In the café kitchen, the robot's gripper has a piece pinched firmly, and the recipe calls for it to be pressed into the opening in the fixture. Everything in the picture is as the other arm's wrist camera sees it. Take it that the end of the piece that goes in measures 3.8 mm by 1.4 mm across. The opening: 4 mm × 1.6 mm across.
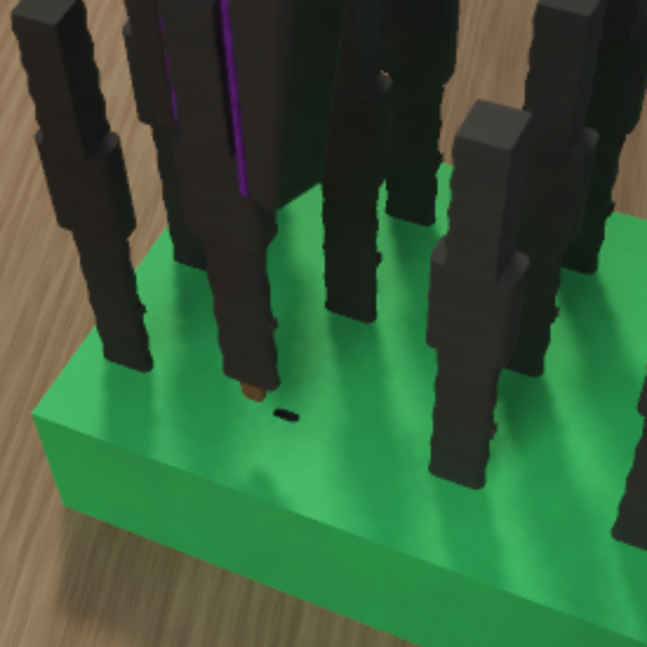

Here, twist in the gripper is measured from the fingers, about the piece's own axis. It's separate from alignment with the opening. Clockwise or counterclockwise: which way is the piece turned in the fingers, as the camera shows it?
counterclockwise
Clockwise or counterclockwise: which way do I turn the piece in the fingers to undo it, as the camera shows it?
clockwise
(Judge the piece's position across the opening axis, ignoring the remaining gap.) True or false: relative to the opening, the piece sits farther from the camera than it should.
False
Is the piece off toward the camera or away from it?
toward
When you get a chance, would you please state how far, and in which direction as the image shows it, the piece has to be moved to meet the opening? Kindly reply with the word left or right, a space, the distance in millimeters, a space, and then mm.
right 4.3 mm
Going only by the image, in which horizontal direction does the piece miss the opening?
Leftward
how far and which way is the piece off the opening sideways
4.3 mm left
